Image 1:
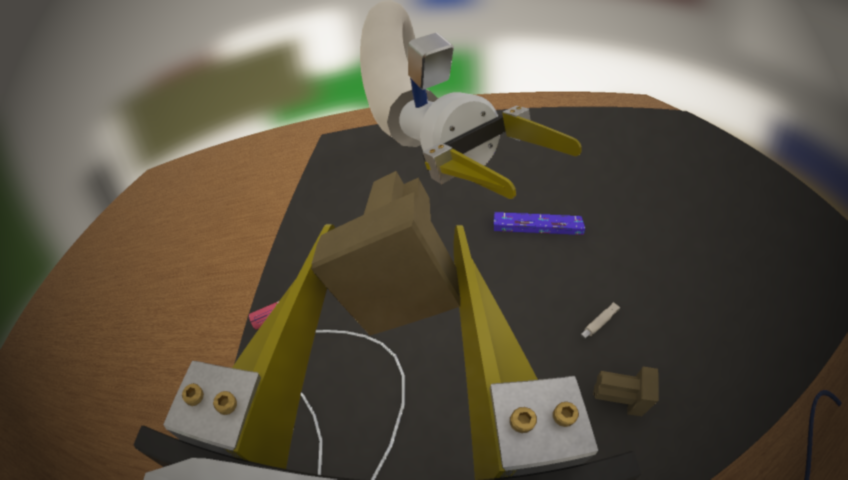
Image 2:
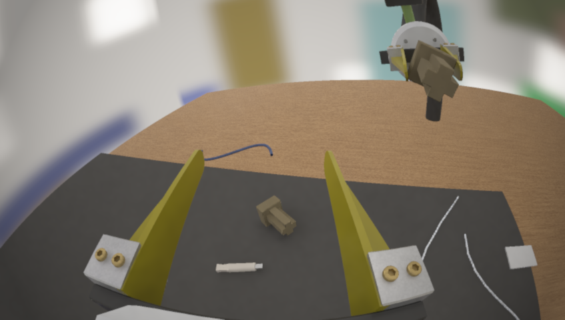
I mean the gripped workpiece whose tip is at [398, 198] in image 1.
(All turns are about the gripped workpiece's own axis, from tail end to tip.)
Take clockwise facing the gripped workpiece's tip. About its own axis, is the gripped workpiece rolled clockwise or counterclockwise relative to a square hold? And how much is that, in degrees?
Clockwise, 27°

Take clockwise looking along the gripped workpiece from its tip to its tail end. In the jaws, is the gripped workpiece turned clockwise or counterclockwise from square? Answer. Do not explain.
Clockwise

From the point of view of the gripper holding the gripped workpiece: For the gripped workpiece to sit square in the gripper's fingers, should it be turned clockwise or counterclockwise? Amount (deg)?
Clockwise, 27°

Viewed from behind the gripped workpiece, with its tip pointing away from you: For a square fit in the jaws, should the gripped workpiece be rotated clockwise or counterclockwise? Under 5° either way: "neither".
Clockwise
